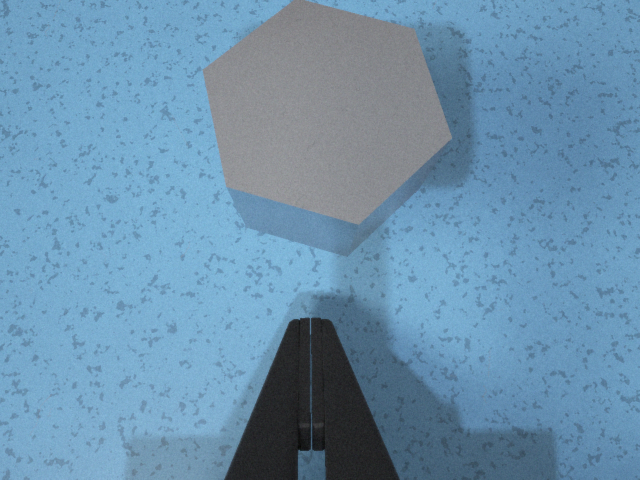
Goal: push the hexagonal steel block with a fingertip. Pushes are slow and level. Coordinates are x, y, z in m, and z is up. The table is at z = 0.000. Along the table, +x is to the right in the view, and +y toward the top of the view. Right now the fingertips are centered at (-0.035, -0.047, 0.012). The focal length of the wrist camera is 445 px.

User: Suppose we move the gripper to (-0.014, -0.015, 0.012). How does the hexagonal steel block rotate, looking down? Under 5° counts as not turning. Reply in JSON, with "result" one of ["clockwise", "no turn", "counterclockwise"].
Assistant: {"result": "counterclockwise"}

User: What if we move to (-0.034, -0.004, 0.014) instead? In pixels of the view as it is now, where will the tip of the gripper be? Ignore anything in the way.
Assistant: (314, 154)
